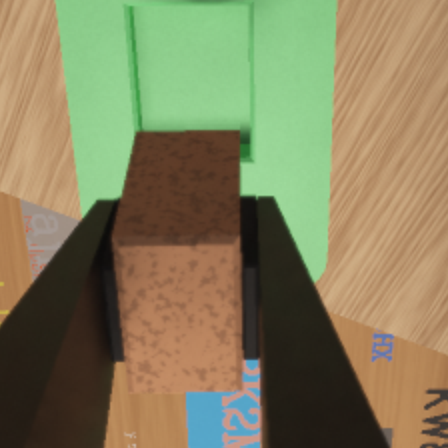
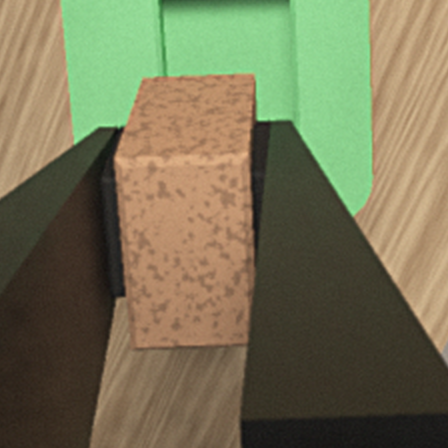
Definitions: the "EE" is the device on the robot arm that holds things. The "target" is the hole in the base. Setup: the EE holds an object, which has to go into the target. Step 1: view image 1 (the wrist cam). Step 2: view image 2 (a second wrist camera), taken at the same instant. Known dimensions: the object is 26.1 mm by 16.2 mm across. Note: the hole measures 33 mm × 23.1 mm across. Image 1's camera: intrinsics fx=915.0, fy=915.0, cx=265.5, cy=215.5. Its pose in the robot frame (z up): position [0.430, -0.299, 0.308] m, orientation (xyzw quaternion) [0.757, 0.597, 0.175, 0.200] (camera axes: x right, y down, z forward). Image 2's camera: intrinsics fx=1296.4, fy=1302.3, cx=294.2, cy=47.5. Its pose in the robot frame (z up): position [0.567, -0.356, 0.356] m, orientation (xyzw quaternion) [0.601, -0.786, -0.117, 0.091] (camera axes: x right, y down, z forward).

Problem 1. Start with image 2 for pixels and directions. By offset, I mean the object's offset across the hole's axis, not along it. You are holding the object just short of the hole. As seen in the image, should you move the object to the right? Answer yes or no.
Yes
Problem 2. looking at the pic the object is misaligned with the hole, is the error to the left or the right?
to the left
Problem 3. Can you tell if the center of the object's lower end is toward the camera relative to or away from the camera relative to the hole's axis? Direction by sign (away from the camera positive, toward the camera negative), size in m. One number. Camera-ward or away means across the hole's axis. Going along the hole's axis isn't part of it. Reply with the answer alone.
-0.0025
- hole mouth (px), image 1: (192, 86)
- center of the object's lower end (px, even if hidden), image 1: (191, 200)
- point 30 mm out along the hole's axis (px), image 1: (184, 154)
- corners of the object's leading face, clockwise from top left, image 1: (142, 133), (233, 132), (236, 261), (152, 262)
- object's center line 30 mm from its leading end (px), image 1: (182, 310)
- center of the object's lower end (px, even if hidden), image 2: (204, 157)
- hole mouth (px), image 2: (228, 86)
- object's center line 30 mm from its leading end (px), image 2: (189, 247)
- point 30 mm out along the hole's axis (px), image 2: (219, 148)
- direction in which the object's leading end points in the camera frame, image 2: [0.00, -0.29, 0.96]
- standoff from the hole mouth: 0.0408 m
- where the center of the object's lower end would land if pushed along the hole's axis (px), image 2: (219, 71)
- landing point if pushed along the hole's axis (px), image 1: (200, 99)
